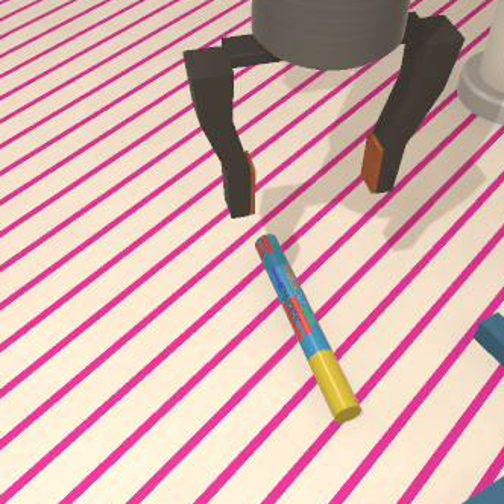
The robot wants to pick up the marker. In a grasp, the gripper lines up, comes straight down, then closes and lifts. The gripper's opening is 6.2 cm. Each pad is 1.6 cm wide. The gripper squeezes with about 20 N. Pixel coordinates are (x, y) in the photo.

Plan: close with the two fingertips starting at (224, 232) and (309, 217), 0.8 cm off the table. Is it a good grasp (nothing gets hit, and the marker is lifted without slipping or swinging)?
No.
